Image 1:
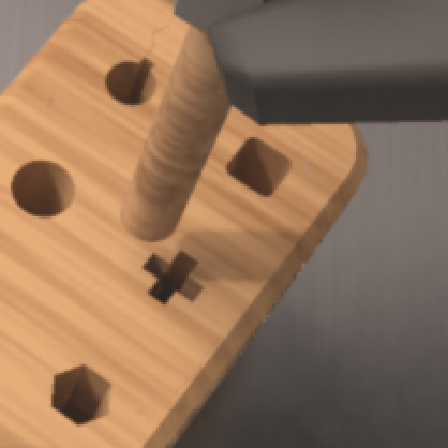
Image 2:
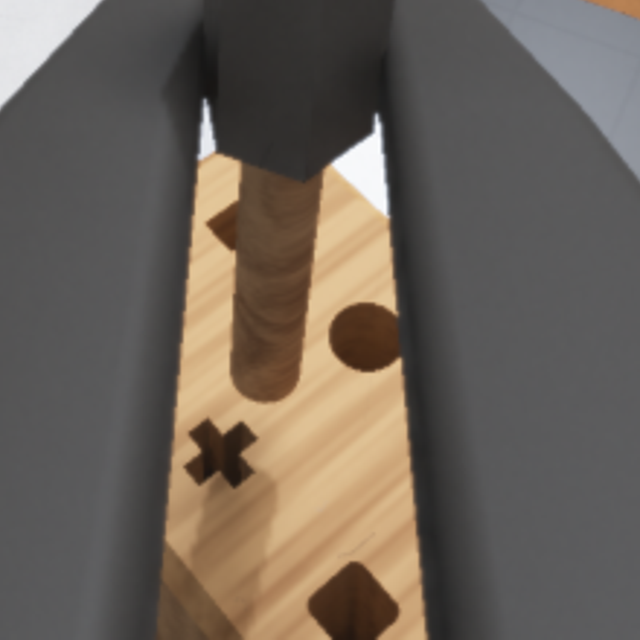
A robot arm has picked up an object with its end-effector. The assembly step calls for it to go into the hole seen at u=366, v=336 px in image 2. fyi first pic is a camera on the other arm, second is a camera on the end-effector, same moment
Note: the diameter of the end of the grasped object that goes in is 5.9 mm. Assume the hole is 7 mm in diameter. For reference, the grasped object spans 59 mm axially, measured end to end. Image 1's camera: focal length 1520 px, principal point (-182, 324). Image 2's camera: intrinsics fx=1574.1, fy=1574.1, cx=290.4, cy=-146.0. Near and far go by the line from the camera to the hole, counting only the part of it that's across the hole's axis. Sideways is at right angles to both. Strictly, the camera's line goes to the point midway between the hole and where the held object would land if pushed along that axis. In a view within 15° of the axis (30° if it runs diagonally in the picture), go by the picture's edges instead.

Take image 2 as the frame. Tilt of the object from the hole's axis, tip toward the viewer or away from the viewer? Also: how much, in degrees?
away, 1 degree

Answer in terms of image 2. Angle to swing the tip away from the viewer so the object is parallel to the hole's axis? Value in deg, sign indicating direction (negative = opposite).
-1

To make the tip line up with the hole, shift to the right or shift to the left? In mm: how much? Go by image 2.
right, 8.7 mm

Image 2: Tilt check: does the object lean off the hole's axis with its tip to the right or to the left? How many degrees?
left, 3 degrees

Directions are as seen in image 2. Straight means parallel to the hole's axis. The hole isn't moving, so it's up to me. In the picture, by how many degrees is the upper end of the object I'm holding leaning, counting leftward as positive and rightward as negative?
-3°

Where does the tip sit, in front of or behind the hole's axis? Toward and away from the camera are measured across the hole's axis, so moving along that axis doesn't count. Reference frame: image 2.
in front

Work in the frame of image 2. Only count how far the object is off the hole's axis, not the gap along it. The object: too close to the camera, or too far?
Too close

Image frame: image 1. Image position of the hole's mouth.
(42, 188)

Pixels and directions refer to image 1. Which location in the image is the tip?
(149, 216)

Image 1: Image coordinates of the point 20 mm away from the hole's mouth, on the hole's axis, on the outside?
(70, 92)

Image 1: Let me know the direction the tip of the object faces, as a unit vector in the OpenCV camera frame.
[-0.01, 0.43, 0.90]

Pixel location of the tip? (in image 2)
(265, 369)

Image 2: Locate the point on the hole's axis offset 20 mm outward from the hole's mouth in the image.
(374, 208)

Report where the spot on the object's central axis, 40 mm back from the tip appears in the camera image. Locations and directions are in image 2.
(290, 72)

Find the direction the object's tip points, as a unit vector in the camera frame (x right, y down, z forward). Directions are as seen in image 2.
[-0.05, 0.71, 0.70]

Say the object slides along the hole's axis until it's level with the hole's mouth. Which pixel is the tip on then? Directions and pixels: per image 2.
(266, 417)

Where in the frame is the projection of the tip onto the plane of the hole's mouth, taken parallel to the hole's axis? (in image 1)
(134, 250)
